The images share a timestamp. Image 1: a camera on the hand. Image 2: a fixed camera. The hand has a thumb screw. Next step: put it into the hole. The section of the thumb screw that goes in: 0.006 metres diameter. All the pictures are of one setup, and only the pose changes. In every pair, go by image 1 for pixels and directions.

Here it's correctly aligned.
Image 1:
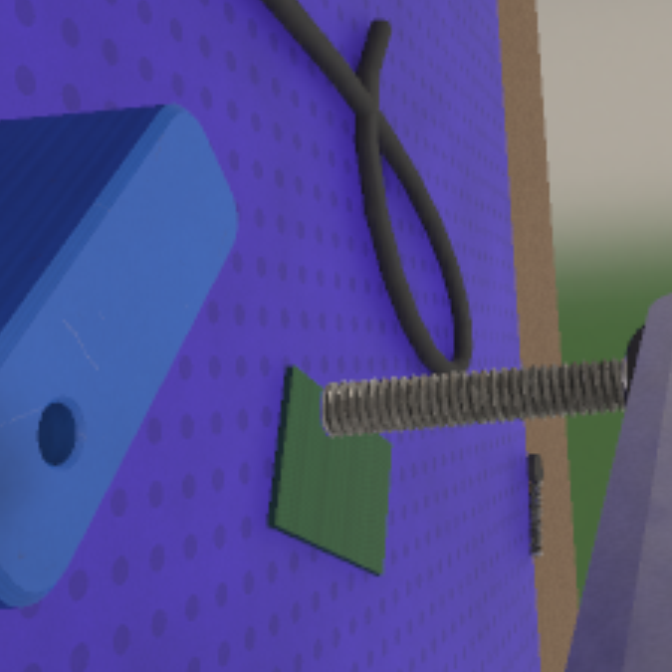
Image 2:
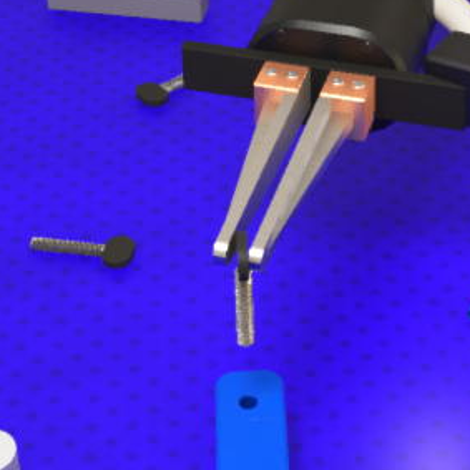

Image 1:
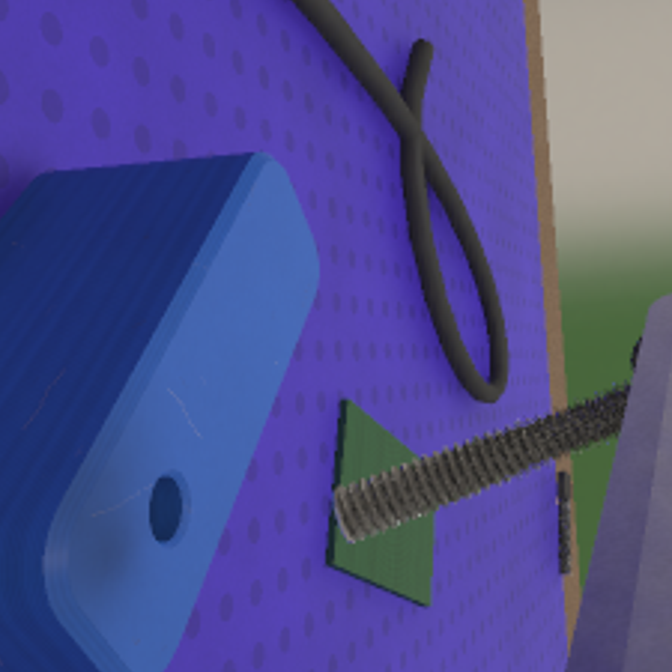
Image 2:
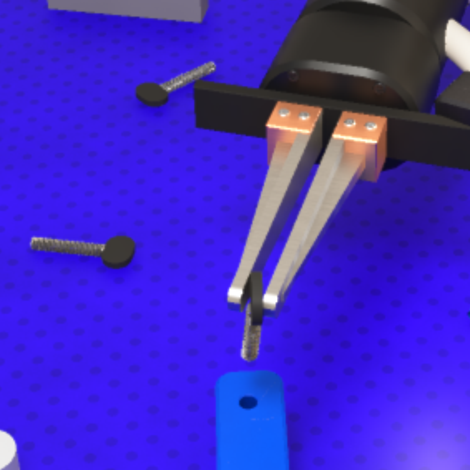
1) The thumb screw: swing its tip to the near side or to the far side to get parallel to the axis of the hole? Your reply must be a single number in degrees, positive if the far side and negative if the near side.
8

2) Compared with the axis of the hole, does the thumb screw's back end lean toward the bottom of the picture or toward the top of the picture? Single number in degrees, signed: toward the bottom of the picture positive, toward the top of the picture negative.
-16

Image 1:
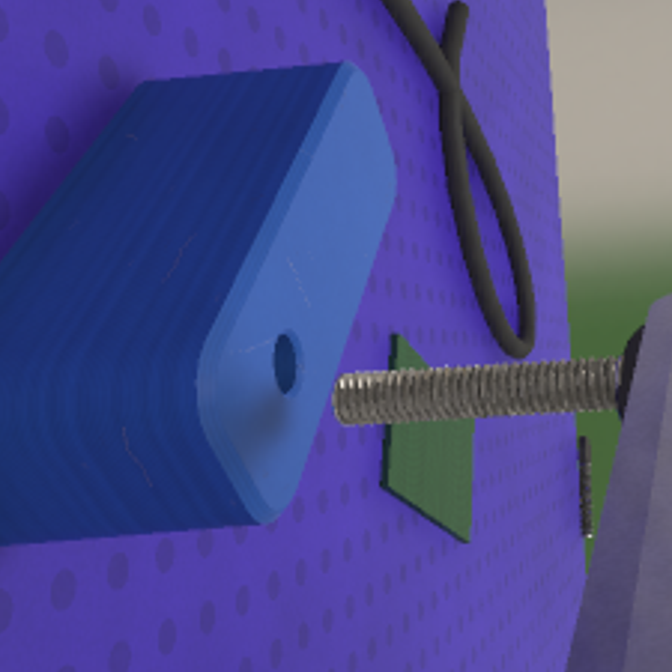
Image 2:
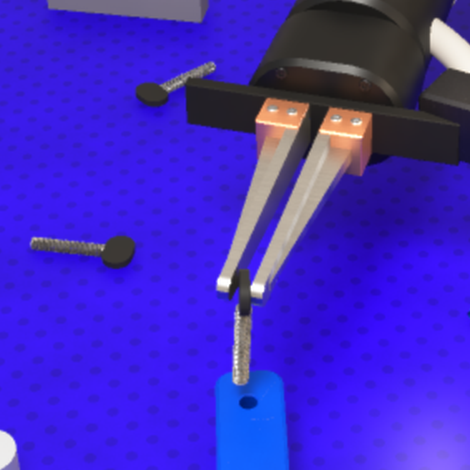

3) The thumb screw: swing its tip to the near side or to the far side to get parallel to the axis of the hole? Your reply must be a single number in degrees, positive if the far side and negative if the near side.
-7

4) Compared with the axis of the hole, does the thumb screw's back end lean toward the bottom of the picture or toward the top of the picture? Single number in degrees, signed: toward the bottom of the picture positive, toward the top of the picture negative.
1

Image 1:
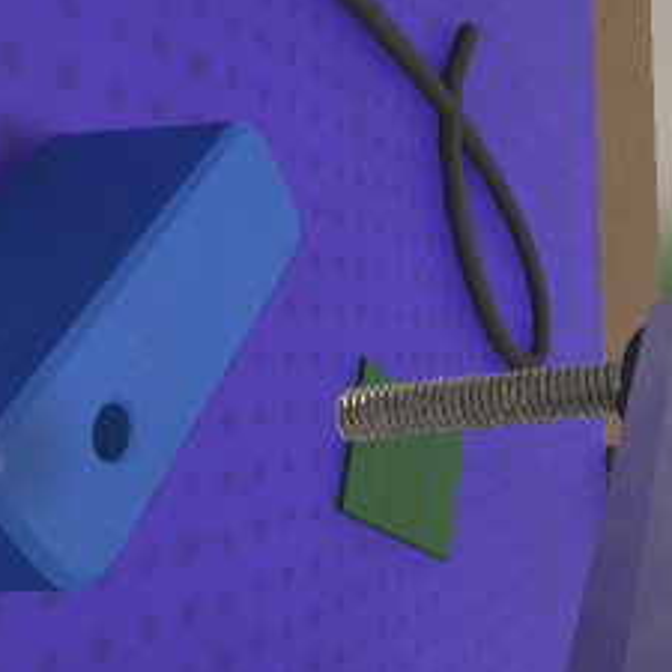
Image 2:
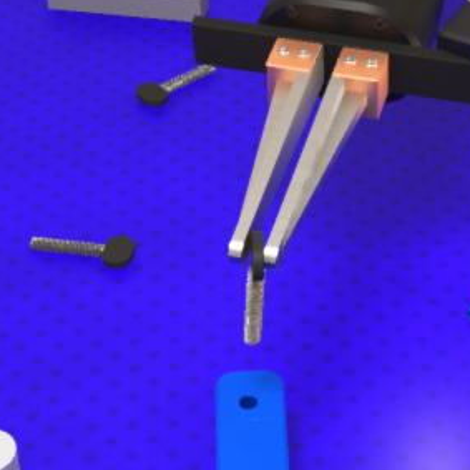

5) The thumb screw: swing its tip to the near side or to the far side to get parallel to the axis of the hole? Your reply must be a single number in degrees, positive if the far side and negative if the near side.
-2

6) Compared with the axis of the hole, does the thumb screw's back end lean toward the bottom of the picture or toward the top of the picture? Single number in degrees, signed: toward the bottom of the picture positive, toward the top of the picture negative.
-4

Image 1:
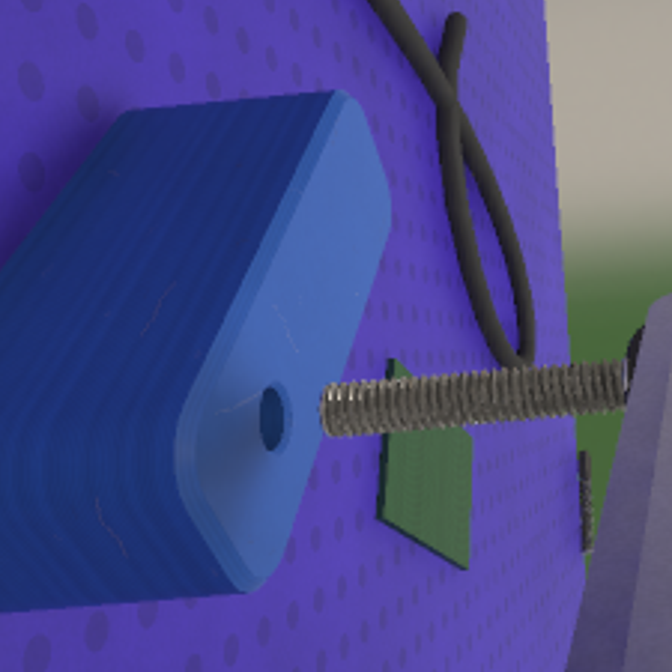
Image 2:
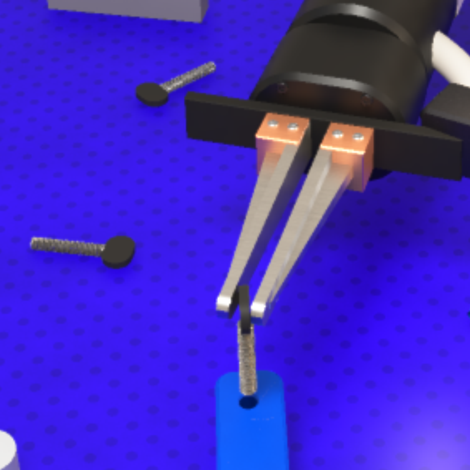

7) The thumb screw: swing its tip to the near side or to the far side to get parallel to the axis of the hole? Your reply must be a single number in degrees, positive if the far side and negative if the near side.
0

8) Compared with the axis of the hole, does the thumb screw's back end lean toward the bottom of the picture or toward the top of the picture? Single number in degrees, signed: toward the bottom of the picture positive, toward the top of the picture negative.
0
